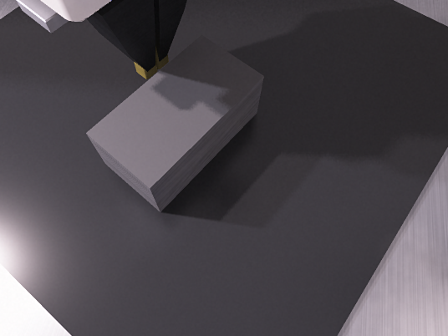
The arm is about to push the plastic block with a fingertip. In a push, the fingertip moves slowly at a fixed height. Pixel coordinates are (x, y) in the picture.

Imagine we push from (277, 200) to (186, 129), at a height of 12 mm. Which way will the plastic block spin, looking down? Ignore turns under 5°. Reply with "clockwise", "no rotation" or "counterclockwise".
no rotation
